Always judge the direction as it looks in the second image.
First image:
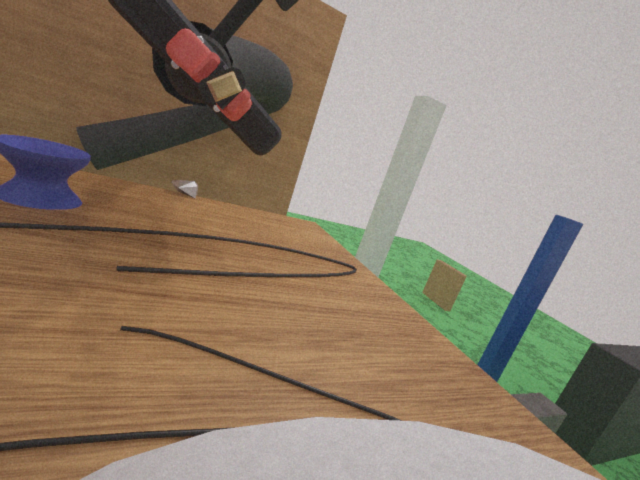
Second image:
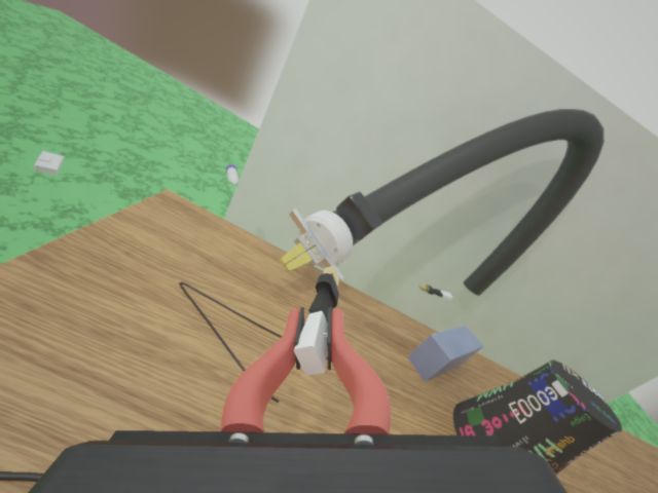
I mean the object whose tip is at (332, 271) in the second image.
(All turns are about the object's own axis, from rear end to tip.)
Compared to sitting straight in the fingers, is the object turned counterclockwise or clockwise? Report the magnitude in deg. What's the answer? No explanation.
Counterclockwise, 20 deg
